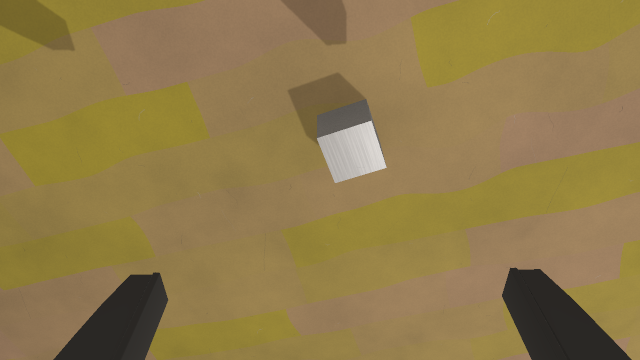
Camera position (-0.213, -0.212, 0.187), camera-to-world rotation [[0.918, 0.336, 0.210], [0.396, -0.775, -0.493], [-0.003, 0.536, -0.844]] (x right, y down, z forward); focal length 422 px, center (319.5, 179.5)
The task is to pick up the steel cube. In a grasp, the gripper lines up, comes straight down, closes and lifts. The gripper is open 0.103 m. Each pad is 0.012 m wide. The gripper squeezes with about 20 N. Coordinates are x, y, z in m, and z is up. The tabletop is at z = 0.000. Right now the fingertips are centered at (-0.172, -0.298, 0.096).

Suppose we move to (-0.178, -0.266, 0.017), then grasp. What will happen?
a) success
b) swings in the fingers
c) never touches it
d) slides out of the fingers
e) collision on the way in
c

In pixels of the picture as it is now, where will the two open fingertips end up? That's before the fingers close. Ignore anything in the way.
(226, 93) and (471, 88)

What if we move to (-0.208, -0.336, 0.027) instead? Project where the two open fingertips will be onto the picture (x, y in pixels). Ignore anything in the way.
(117, 206) and (337, 203)

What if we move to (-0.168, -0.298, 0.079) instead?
(193, 252) and (497, 248)
